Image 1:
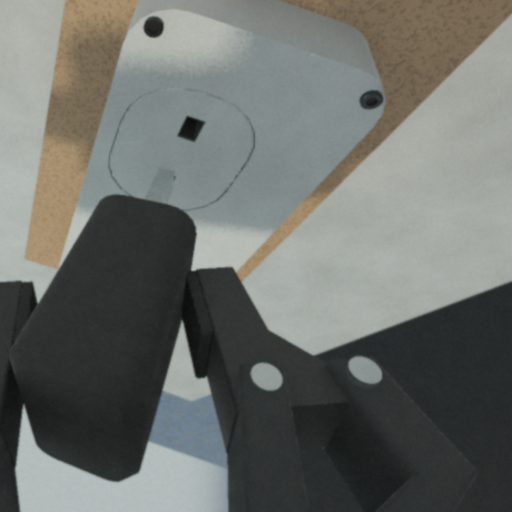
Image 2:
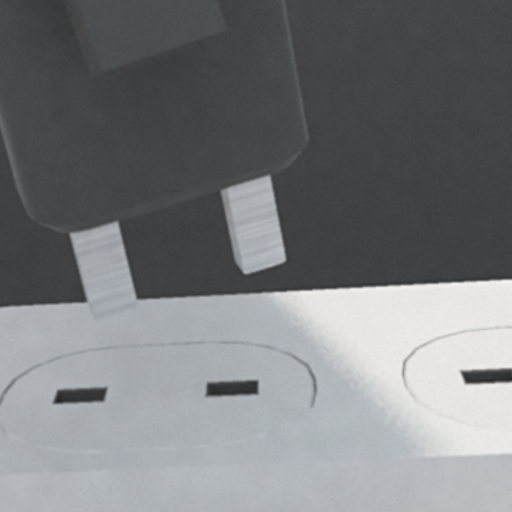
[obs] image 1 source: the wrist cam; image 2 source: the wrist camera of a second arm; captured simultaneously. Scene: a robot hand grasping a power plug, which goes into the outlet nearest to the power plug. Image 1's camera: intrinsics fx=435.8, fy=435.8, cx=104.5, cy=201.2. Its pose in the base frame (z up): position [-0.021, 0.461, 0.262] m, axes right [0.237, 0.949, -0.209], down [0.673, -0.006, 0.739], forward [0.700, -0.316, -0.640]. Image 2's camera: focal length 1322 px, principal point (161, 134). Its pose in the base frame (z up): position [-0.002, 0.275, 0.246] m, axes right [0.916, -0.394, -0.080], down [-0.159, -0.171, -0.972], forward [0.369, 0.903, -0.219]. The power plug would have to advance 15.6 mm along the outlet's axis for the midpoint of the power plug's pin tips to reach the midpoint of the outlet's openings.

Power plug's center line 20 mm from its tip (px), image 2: (159, 159)
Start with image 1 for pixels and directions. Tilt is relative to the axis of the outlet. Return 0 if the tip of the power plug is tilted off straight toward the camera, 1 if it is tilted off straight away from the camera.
1
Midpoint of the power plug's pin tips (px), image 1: (163, 210)
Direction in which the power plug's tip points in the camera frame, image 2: [0.20, 0.90, 0.38]
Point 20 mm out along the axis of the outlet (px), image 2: (144, 259)
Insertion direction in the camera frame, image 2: [0.08, 0.97, 0.22]
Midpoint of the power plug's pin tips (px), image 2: (188, 286)
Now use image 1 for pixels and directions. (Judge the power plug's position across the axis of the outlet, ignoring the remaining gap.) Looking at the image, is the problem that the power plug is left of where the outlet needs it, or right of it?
It's left of it.
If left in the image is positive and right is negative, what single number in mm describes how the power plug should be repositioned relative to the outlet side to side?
-1 mm
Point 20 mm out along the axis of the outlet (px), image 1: (168, 210)
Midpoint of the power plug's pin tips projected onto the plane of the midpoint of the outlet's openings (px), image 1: (170, 171)
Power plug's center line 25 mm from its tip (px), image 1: (136, 277)
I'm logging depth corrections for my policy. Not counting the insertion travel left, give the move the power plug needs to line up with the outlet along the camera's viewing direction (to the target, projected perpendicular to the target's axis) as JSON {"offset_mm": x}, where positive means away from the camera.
{"offset_mm": -6}
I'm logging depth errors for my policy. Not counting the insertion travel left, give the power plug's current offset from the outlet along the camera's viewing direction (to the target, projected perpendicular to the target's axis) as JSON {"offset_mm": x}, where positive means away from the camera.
{"offset_mm": 6}
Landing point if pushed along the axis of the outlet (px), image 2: (196, 389)
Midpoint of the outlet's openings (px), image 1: (176, 157)
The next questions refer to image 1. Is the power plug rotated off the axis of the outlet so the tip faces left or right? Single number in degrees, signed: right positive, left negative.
9
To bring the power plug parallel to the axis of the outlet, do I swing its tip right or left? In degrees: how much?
9° left
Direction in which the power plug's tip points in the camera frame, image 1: [0.35, -0.60, 0.72]
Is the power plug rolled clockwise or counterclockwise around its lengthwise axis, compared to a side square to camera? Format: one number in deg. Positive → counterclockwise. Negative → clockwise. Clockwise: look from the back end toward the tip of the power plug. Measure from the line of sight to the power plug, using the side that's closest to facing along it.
13
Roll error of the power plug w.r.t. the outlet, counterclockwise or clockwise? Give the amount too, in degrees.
17° counterclockwise
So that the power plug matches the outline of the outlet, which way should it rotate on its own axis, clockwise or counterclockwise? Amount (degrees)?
17° clockwise
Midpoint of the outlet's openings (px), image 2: (156, 391)
